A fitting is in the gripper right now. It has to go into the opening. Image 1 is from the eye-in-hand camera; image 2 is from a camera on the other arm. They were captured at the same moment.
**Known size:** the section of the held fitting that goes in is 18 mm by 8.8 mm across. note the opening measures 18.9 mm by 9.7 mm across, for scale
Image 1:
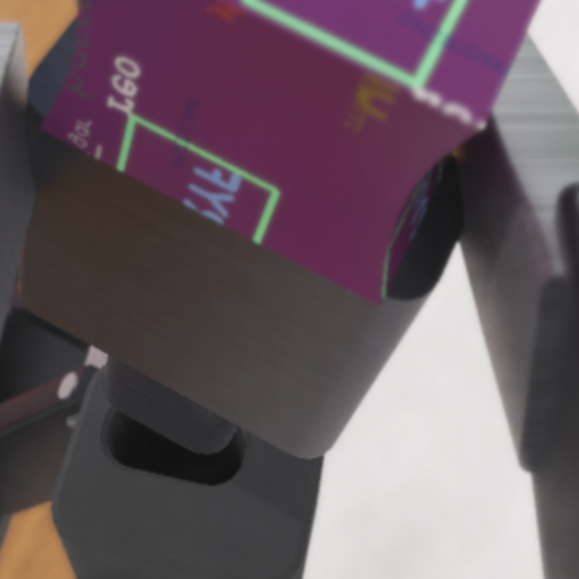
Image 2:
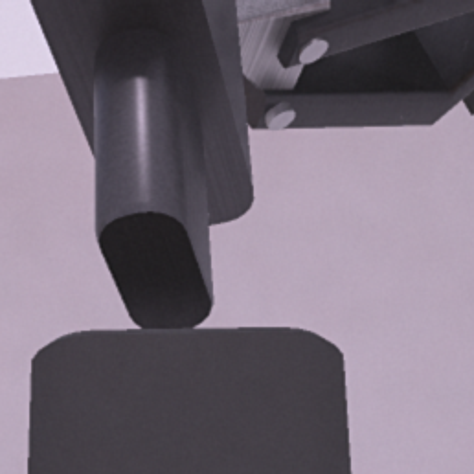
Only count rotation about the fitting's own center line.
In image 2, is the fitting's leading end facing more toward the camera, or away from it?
toward
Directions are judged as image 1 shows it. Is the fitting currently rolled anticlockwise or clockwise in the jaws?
clockwise
